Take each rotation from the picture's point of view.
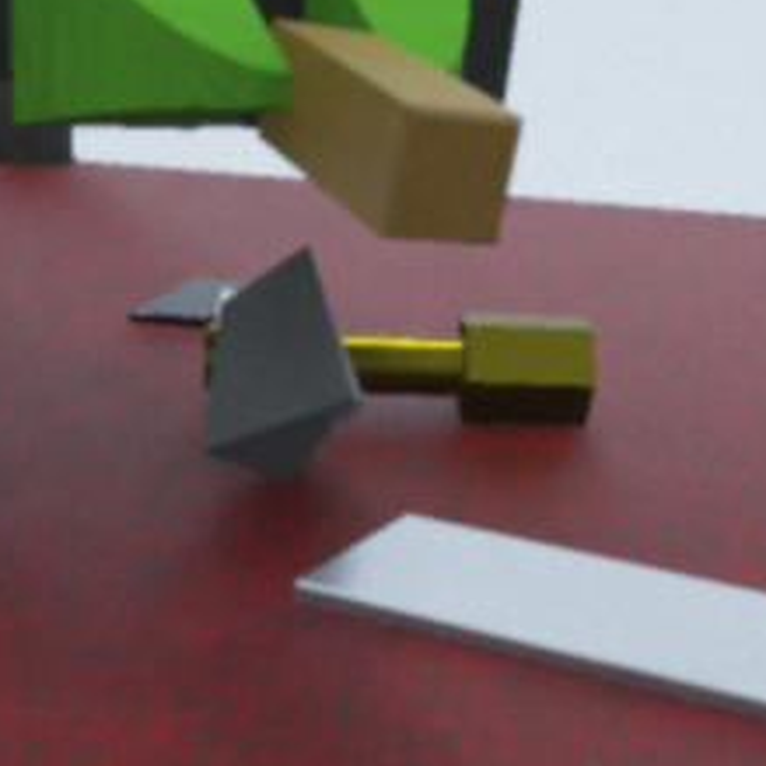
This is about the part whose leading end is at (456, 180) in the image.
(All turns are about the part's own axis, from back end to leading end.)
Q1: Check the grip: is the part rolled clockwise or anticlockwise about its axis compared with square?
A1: clockwise

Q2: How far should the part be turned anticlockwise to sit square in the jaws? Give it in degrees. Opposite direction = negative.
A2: +4
